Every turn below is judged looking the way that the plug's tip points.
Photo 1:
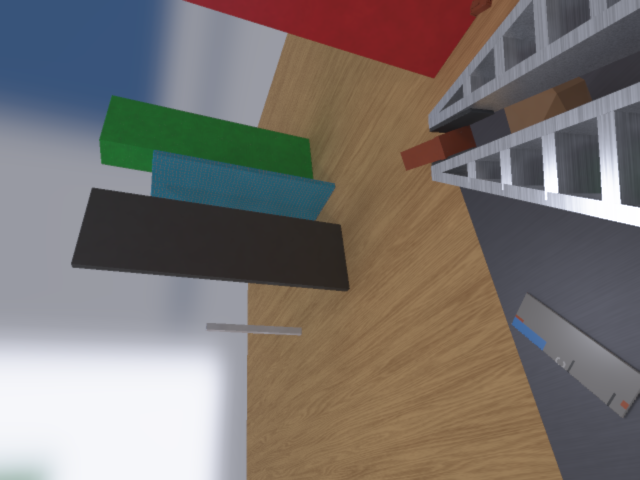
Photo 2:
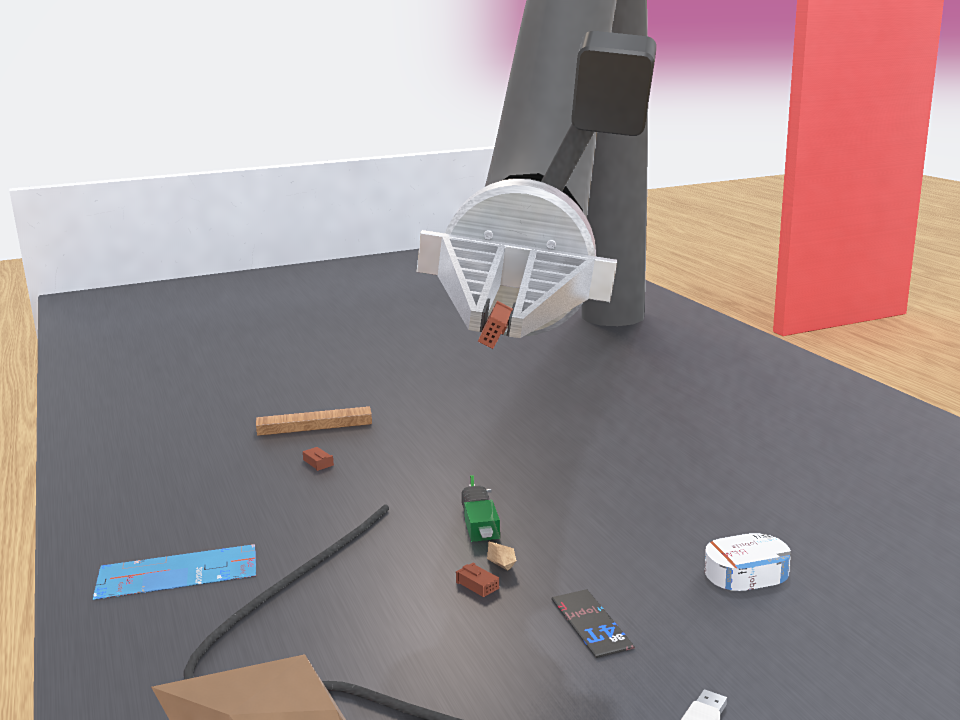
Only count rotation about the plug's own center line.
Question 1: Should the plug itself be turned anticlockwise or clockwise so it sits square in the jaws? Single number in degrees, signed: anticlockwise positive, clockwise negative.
-19
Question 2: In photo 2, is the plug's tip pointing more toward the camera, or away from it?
Toward
